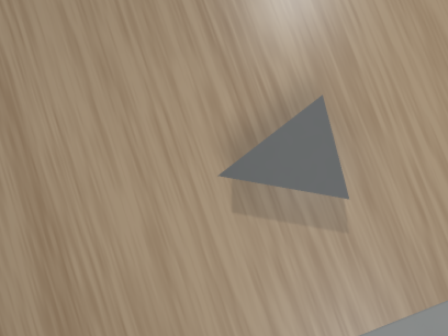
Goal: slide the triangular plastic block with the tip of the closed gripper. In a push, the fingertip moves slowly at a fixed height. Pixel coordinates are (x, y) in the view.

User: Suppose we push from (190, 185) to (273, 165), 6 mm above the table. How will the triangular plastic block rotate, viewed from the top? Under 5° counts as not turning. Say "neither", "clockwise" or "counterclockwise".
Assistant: neither

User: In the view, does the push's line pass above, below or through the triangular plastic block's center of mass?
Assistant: Through it

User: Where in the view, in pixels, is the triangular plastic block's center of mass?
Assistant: (297, 157)

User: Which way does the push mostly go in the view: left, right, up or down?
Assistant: right
